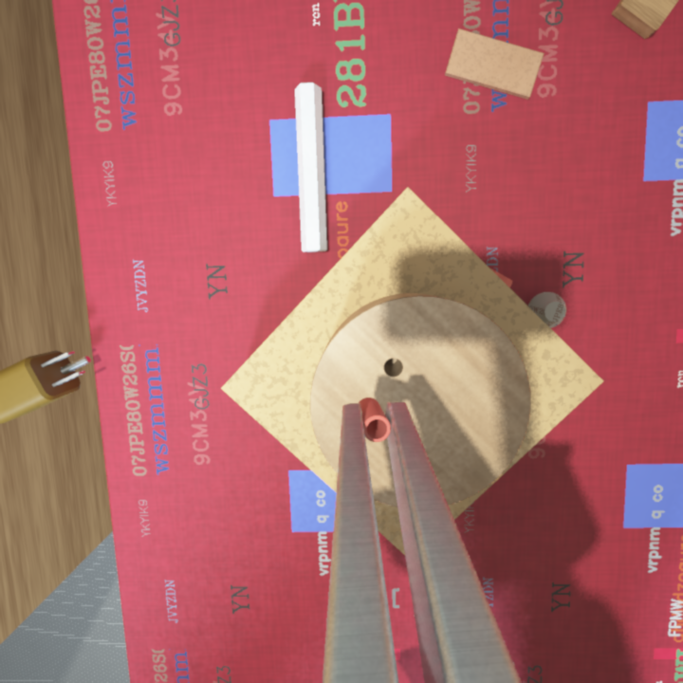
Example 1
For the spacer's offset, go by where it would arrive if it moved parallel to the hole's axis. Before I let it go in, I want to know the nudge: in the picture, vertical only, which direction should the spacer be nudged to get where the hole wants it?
Up
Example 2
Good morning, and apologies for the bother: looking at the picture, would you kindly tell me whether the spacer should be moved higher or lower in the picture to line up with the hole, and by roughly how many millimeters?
Higher, by 5.4 mm
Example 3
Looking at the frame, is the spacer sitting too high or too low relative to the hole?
Too low
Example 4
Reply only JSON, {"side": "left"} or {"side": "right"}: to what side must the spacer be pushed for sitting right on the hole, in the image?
{"side": "right"}
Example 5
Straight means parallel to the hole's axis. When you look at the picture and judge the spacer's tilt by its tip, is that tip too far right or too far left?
The tip is too far left.
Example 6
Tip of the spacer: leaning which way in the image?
Left
